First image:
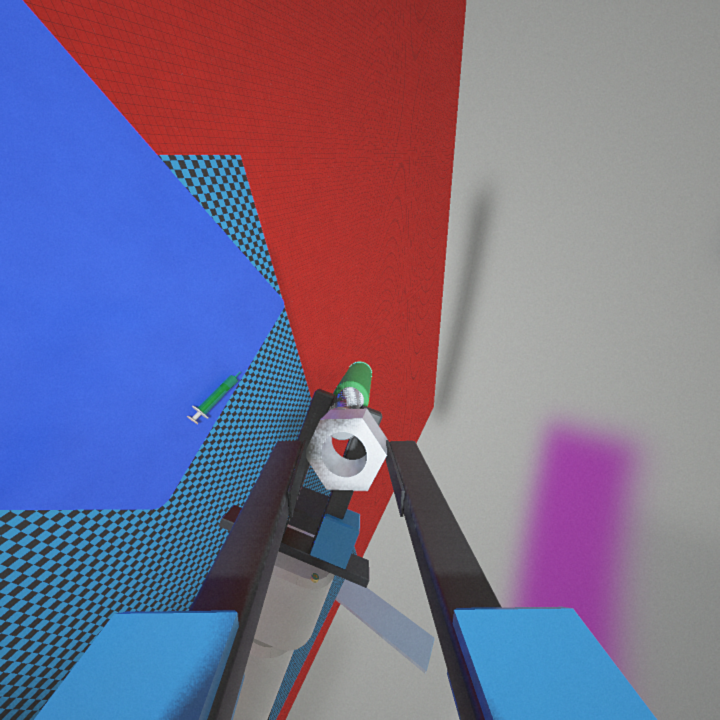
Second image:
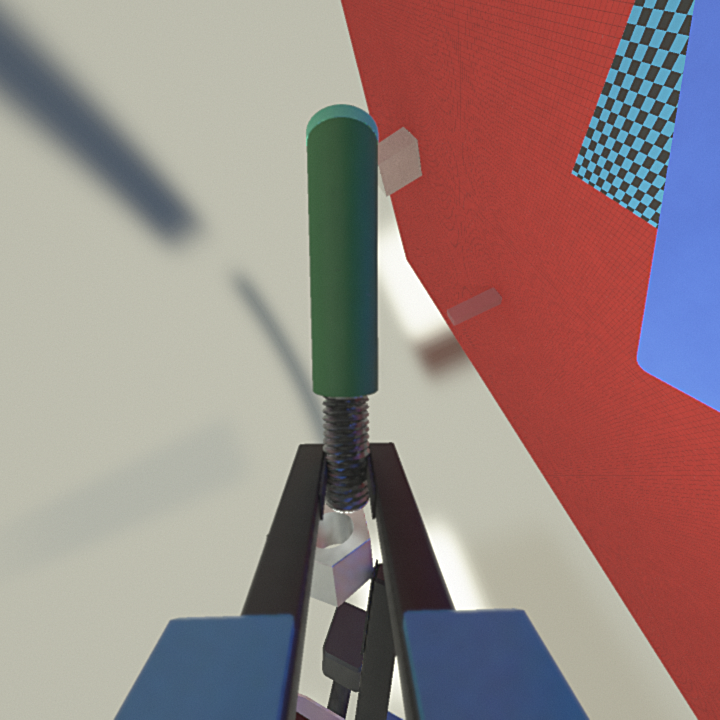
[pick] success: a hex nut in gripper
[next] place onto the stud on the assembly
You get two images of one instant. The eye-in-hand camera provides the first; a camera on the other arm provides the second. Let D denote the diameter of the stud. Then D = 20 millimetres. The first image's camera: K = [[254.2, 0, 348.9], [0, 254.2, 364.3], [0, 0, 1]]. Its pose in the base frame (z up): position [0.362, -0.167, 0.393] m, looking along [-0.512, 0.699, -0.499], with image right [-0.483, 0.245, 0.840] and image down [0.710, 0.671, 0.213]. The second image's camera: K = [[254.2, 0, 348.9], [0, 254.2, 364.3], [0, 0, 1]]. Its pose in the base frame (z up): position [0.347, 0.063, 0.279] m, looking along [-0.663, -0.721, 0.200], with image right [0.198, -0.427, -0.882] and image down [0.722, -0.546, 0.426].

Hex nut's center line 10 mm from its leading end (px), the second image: [333, 549]
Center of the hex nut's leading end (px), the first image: [351, 440]
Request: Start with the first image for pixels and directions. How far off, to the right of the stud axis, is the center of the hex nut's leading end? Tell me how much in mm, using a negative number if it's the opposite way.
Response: 7
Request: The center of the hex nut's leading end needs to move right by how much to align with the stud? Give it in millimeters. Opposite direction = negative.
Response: -7
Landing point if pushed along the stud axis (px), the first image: [353, 429]
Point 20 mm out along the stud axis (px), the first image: [335, 440]
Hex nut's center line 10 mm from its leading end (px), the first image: [347, 448]
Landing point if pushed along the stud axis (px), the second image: [329, 499]
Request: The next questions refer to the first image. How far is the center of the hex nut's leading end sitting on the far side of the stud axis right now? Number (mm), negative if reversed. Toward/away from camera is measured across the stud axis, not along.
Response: 1
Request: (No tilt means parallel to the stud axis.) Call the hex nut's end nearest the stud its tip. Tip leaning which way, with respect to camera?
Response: Away from the camera.
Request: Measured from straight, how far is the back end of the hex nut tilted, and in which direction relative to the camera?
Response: 3°, toward the camera
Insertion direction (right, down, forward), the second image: [-0.01, -1.00, -0.08]
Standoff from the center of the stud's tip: 13 mm
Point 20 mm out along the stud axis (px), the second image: [347, 542]
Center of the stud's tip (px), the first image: [341, 424]
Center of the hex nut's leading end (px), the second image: [330, 528]
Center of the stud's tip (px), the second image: [346, 498]
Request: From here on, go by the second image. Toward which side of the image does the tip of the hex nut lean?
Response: Left
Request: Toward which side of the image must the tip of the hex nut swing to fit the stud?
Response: Right
